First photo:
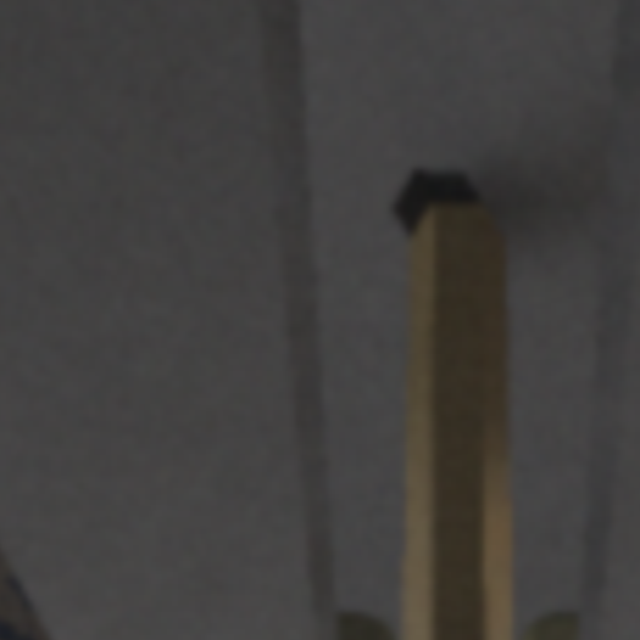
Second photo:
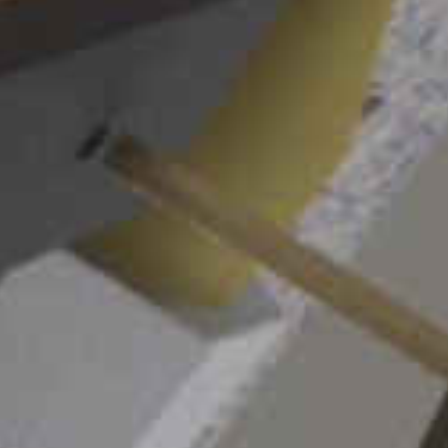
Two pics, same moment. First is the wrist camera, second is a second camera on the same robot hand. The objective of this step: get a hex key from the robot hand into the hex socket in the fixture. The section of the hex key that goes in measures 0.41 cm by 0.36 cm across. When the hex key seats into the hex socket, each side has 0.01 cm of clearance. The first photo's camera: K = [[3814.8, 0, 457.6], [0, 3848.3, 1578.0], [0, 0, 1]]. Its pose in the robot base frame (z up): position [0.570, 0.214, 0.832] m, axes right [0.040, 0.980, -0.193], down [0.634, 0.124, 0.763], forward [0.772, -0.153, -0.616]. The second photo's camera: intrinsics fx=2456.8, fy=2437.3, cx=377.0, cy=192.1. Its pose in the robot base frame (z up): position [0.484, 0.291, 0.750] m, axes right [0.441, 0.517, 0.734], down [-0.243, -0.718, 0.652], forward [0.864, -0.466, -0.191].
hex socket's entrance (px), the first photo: (441, 212)
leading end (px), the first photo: (458, 239)
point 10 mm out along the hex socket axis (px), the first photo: (393, 346)
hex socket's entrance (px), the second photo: (92, 144)
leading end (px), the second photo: (115, 150)
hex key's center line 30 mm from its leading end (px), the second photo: (399, 328)
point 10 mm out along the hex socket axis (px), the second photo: (175, 218)
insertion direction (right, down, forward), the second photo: [-0.73, -0.65, 0.19]
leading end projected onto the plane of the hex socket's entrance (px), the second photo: (98, 134)
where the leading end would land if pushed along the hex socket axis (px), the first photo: (467, 211)

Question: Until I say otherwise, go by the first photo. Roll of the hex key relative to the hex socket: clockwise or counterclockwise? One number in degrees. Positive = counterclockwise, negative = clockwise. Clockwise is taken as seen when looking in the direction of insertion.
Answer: -2.3

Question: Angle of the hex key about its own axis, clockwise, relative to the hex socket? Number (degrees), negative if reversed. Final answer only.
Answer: +2.3

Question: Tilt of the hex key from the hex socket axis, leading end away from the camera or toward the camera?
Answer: away

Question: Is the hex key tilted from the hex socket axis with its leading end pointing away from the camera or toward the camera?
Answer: away

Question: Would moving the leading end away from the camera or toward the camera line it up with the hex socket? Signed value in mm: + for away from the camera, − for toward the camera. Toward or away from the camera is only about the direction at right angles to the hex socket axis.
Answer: +1

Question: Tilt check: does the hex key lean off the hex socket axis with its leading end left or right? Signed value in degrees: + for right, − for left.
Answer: -10.4

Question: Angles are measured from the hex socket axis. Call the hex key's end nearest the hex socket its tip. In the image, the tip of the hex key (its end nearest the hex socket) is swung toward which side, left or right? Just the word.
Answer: left

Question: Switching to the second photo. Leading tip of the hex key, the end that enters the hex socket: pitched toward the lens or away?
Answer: Away

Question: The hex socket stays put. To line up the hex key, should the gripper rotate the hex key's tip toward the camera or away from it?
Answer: Rotate the tip 6.1° toward the camera.
